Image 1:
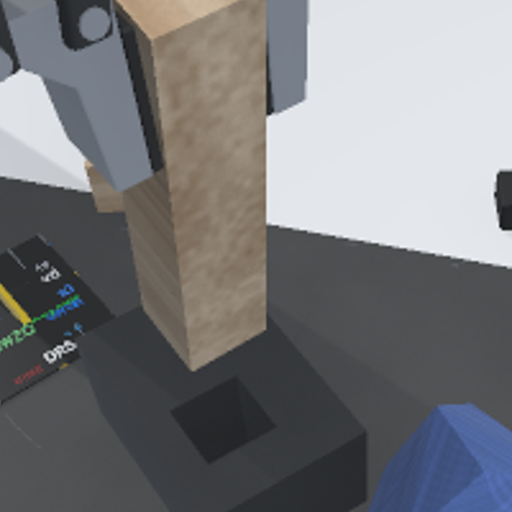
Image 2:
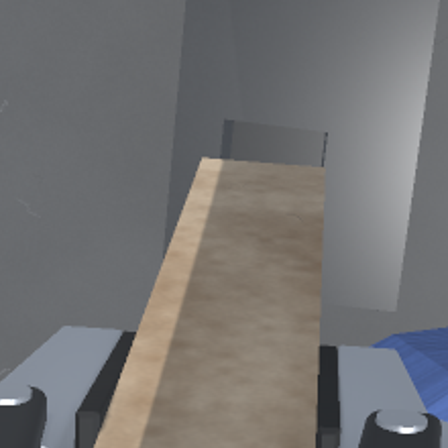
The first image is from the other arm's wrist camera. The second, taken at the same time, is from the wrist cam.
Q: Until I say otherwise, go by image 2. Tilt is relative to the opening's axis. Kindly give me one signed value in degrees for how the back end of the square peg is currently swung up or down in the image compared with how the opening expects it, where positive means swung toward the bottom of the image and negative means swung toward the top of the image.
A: +9°
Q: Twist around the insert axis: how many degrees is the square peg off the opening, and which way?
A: 3°, counterclockwise
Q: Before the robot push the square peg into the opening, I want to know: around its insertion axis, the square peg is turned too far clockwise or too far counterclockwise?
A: Too far counterclockwise
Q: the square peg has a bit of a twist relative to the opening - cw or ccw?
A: ccw
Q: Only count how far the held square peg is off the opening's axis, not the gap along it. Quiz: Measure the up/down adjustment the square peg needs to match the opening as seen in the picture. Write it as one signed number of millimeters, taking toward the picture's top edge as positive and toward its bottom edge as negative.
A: +1.1 mm
